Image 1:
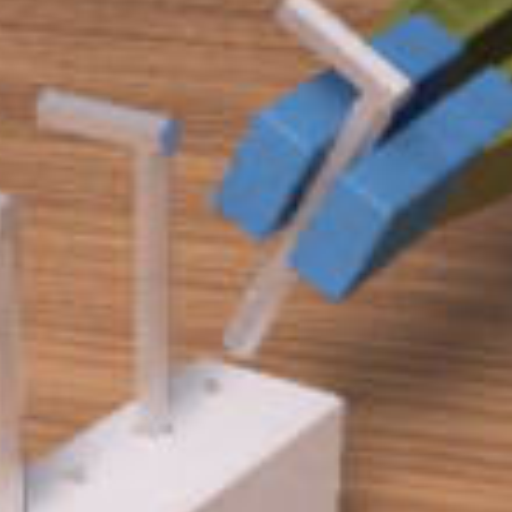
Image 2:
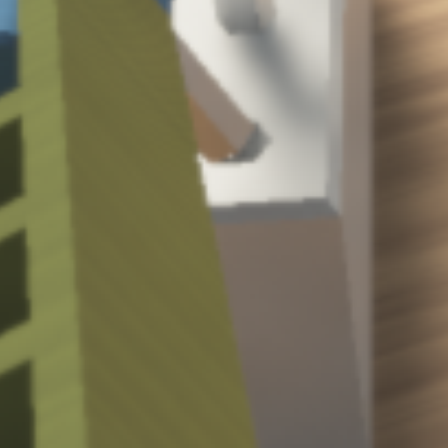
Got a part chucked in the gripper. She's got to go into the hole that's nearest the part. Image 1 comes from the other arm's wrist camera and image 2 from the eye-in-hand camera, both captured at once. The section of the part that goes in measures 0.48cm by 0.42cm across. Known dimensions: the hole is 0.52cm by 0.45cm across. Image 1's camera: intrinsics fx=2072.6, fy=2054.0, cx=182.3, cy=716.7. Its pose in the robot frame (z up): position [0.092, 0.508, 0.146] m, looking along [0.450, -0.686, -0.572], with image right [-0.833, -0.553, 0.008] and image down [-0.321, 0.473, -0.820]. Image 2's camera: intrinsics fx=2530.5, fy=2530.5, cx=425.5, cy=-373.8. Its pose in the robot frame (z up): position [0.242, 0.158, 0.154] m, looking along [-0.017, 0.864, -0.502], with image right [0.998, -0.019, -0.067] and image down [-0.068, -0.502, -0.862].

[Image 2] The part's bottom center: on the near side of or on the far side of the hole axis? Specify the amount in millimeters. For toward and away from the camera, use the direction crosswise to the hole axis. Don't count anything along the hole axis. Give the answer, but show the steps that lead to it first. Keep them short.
Image 2: bottom at (229, 142), hole at (237, 143)
Image 1: bottom at (236, 348), hole at (218, 386)
Let g be the gap along the axis, d the offset away from image 2's camera, and s the offset to the right in image 2
s ≈ -0.6 mm
In image 2 it looks 0.1 mm out along the axis: 0.75 g + 0.66 d = 0.1
In image 1 it looks 5.0 mm out along the axis: 0.9 g - 0.4 d + 0.18 s = 5.0
Solving: g = 3.8 mm, d = -4.2 mm
So: Near side, 4.2 mm
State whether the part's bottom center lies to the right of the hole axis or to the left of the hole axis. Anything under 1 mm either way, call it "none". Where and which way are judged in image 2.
none
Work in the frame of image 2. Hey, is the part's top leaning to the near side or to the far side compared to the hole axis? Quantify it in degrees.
Far side, 6°
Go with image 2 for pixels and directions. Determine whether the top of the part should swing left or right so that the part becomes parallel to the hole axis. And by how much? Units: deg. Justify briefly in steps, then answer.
Bottom at (229, 142)
10 mm back along its center line: (150, 47)
If it were straight, that would be at (214, 33)
The difference has a component of 65.7 px left
At about 14.45 px/mm, that's 65.7 / 14.45 = 4.5 mm
Its top leans asin(4.5 / 10) = 27° that way, so its bottom points right
So: Right, 27°
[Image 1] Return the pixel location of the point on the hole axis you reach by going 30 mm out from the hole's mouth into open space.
(222, 162)
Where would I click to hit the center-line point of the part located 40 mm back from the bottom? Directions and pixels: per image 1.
(372, 109)
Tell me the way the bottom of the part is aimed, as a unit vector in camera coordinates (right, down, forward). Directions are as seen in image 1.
[-0.38, 0.56, 0.74]
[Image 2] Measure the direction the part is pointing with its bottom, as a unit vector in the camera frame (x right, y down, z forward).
[0.52, 0.75, 0.41]
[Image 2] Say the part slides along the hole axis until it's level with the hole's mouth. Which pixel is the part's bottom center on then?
(234, 182)
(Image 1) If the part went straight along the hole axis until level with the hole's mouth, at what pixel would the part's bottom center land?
(235, 374)
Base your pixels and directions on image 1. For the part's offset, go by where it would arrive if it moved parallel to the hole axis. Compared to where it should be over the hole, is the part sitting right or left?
right
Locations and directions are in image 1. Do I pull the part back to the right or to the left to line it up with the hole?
left
